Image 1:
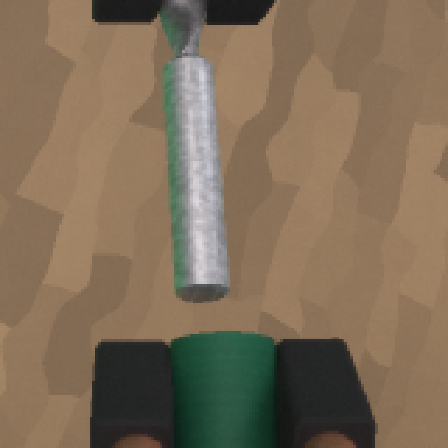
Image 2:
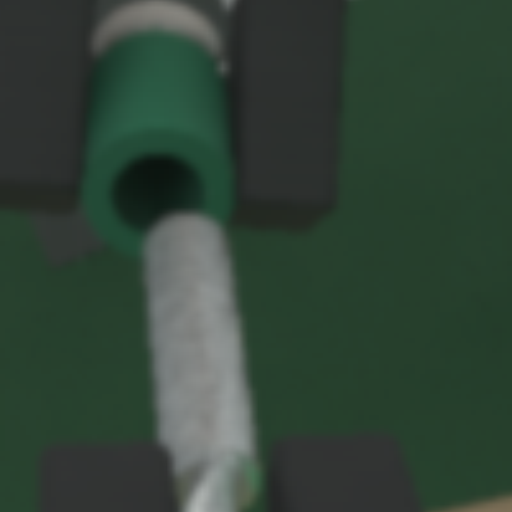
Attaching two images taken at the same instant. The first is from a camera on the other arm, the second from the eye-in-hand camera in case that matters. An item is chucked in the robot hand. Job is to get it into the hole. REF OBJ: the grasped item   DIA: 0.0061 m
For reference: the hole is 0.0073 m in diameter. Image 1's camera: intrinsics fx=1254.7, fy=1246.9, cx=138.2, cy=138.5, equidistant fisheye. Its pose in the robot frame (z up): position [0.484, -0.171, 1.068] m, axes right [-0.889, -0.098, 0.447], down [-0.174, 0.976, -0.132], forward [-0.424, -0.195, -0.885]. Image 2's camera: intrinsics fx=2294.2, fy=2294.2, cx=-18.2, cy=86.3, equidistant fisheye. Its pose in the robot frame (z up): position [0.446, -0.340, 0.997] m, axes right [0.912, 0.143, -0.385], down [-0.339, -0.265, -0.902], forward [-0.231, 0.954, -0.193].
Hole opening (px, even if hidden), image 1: (222, 343)
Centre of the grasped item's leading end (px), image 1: (202, 296)
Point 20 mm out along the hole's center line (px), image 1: (218, 171)
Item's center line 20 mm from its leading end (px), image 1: (191, 131)
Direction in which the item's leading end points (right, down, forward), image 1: [0.04, 0.92, -0.40]
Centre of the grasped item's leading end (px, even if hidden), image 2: (185, 245)
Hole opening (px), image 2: (158, 194)
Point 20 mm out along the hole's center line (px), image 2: (161, 340)
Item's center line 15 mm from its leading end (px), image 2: (198, 363)
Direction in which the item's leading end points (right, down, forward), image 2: [0.02, -0.48, 0.88]
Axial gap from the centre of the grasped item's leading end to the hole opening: 0.006 m
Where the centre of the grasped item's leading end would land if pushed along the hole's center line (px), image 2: (183, 207)
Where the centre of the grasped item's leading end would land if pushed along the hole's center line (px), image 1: (203, 345)
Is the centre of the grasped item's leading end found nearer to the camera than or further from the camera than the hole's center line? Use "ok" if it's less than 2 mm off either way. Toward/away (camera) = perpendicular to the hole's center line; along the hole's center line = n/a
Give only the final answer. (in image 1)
ok
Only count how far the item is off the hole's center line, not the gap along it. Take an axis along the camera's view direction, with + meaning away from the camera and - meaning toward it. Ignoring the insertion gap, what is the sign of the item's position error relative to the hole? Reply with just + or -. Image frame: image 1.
+
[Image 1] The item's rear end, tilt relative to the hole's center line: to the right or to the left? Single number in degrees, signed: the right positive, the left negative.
-2.5
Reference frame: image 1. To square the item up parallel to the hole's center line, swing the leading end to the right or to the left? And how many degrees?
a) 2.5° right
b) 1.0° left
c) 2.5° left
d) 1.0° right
c
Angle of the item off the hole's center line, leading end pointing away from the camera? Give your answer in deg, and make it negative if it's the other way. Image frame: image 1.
-1.2
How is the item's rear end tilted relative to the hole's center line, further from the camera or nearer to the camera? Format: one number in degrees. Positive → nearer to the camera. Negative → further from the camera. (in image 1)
-1.2
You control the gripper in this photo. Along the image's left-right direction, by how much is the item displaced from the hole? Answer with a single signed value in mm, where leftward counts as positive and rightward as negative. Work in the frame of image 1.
+2 mm
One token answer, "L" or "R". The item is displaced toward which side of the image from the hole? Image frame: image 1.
L
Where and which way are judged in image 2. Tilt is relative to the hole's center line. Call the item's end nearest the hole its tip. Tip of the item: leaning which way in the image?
Left
